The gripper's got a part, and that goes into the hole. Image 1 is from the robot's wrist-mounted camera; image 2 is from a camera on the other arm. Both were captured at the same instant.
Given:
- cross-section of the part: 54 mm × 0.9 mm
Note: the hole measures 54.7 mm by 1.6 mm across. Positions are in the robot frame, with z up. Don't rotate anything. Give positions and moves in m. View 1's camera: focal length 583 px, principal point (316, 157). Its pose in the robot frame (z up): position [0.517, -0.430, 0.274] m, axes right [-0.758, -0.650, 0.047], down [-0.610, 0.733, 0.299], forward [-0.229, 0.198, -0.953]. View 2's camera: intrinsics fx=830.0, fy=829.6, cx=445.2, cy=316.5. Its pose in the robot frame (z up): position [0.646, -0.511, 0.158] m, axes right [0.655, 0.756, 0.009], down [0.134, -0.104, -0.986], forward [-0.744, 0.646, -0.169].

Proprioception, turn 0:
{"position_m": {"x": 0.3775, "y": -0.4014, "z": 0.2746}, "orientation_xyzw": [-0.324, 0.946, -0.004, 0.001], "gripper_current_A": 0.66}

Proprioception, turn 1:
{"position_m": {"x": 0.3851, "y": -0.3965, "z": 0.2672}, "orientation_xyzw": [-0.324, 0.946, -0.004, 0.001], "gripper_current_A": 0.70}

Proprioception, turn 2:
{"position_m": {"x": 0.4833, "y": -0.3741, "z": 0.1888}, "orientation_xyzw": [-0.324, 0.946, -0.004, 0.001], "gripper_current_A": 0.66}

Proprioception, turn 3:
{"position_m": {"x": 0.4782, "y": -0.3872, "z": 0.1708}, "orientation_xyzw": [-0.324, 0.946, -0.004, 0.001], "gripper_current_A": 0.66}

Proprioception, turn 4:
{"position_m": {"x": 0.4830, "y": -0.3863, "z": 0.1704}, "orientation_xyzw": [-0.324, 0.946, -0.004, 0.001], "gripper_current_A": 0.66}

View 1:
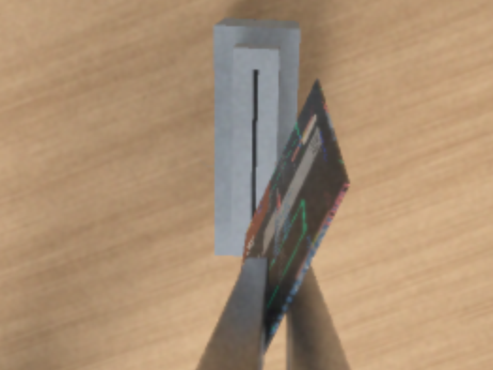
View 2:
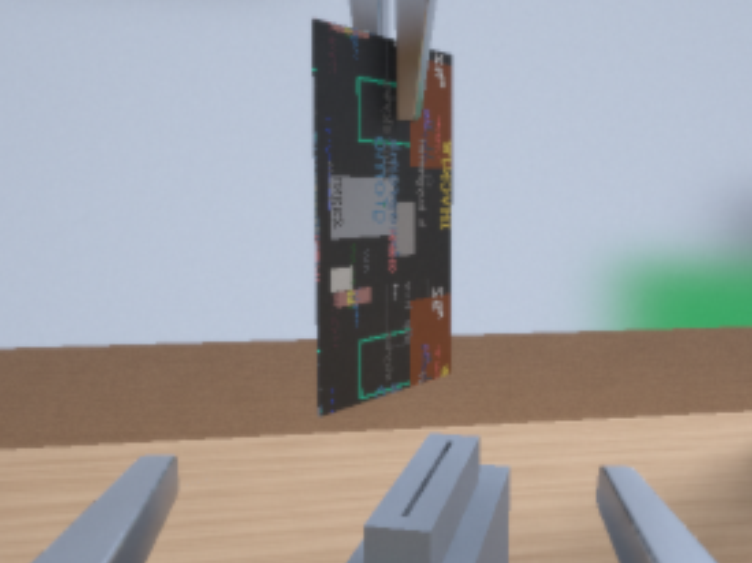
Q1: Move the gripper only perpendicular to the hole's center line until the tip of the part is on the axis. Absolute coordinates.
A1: {"x": 0.4879, "y": -0.3775, "z": 0.1704}
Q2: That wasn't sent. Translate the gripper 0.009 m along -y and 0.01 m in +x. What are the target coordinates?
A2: {"x": 0.4930, "y": -0.3953, "z": 0.1704}
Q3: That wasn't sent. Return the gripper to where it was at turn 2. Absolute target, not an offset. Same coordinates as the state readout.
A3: {"x": 0.4833, "y": -0.3741, "z": 0.1888}
